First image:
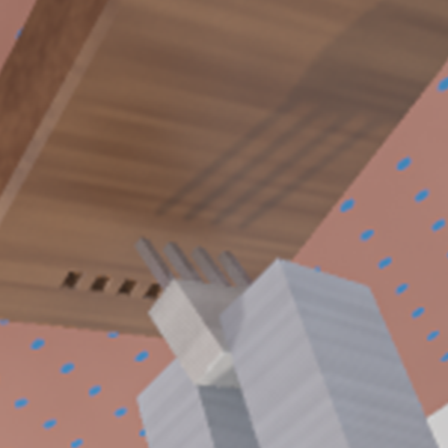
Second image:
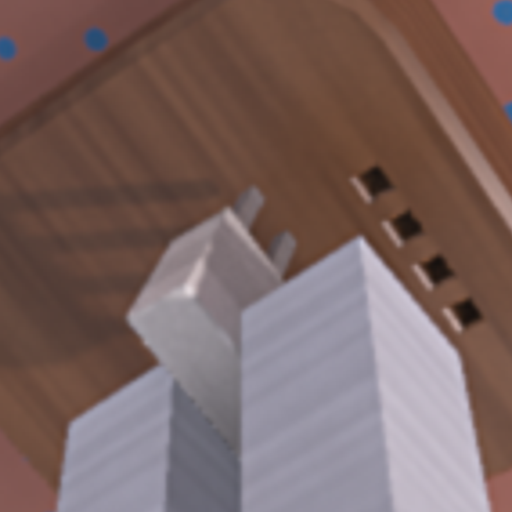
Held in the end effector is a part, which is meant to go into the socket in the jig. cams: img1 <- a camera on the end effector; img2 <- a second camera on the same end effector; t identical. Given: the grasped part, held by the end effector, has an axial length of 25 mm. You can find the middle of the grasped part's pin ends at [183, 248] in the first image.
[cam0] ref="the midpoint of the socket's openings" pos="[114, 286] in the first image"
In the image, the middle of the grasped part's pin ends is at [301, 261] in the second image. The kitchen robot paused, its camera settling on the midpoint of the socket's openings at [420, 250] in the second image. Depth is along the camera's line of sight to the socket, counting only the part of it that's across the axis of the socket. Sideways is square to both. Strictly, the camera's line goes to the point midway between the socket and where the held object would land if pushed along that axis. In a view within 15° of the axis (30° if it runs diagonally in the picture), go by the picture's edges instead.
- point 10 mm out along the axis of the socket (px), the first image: [146, 332]
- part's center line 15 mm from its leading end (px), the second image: [265, 345]
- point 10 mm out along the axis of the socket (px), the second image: [401, 305]
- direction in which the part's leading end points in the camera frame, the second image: [0.20, -0.54, 0.82]
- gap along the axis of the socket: 0.21 cm
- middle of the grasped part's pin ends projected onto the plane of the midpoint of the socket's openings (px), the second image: [306, 251]
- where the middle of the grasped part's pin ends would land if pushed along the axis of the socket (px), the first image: [176, 239]

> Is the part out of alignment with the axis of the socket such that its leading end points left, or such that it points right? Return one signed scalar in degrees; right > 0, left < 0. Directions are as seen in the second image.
-1

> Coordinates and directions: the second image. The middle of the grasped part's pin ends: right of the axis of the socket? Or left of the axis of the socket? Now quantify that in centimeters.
0.96 cm left

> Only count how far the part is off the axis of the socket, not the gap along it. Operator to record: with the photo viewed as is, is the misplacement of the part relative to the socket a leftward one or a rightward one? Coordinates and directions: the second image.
Leftward

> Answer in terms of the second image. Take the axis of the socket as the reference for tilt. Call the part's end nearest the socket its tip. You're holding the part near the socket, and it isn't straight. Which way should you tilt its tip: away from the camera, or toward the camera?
toward

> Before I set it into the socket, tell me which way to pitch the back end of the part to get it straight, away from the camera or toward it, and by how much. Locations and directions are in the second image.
Away from the camera by 2°

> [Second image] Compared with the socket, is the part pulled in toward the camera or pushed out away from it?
Pushed out
